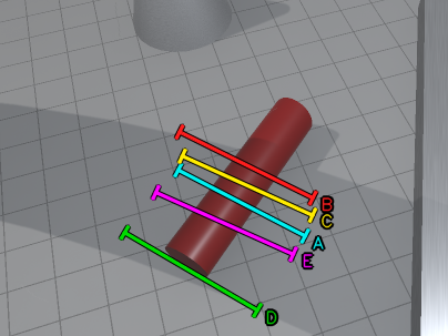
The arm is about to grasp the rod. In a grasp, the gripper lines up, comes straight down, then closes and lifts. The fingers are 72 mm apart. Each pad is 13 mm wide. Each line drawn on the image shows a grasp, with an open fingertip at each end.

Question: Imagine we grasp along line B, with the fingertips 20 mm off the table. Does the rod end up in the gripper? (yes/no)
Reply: no
